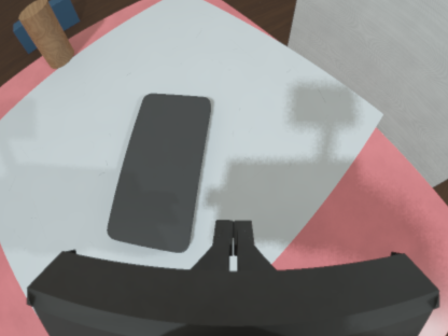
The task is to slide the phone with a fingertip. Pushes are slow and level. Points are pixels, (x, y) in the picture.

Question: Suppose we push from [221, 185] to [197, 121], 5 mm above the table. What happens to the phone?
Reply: It slides, and turns counterclockwise by about 15° (seen from above).
